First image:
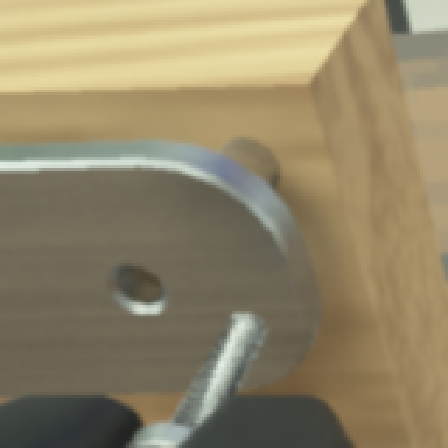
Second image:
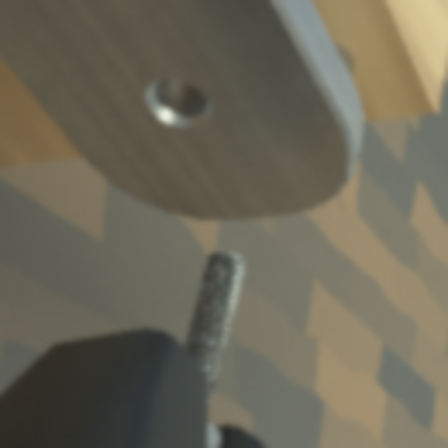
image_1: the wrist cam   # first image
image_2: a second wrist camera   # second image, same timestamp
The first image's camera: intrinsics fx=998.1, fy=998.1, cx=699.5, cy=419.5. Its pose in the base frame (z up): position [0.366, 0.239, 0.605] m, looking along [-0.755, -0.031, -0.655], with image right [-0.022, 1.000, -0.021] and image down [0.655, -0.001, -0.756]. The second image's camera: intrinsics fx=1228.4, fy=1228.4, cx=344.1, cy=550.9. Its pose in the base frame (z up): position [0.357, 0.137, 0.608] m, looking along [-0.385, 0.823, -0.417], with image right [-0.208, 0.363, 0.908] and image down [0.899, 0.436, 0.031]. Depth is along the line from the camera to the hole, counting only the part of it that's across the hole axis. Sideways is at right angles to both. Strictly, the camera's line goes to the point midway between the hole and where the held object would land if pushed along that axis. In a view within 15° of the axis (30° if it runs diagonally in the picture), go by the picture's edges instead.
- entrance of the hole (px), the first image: (137, 289)
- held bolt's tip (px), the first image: (248, 328)
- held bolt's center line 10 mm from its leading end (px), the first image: (202, 411)
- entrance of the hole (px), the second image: (178, 104)
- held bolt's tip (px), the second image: (227, 261)
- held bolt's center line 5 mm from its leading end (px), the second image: (212, 317)
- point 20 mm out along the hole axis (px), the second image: (104, 349)
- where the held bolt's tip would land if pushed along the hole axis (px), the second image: (243, 201)
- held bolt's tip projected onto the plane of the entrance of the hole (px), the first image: (270, 288)
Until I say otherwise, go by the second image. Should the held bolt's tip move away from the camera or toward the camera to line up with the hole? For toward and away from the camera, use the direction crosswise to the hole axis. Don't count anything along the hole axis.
toward
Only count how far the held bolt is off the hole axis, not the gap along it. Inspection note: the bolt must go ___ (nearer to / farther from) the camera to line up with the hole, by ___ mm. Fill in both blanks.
Nearer to, 9 mm
